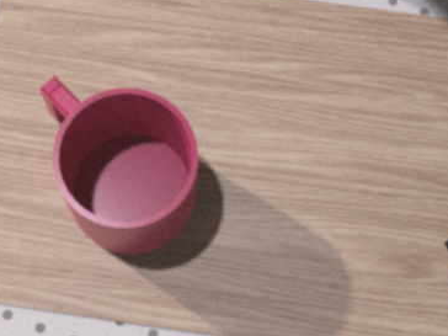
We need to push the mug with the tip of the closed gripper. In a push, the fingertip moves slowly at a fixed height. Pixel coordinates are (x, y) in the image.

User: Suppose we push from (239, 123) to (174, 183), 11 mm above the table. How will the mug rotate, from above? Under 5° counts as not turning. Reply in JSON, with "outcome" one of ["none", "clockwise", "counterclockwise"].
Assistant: {"outcome": "clockwise"}
